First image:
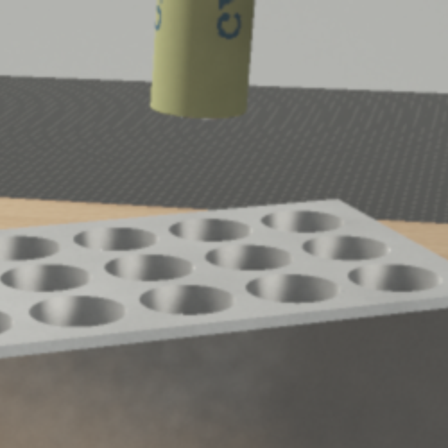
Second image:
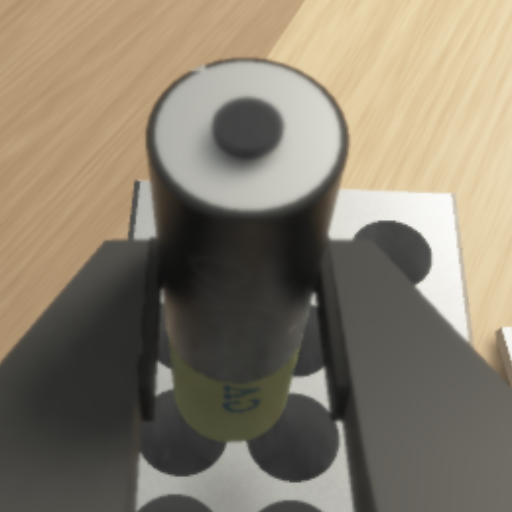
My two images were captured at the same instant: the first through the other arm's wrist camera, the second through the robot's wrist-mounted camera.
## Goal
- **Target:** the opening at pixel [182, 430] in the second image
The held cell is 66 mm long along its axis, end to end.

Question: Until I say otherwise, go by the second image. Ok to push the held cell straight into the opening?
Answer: Not yet. Tilt the held cell's upper end 3° farther from the camera, pivoting on its tip. Shift the held cell 8.8 mm left and 5.6 mm farther from the camera. Then push it straight in.
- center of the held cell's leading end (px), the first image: (198, 110)
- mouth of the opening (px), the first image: (187, 299)
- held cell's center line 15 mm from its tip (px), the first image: (203, 30)
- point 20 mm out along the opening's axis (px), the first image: (189, 198)
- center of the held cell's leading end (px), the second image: (230, 387)
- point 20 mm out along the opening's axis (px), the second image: (178, 391)
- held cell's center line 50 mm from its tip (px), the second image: (241, 221)
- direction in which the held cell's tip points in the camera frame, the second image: [0.00, 0.45, 0.89]
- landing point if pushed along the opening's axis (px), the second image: (226, 457)
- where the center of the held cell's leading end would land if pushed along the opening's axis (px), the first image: (194, 283)
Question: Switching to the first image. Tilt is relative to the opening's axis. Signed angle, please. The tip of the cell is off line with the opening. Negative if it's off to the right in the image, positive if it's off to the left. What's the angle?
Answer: 3°
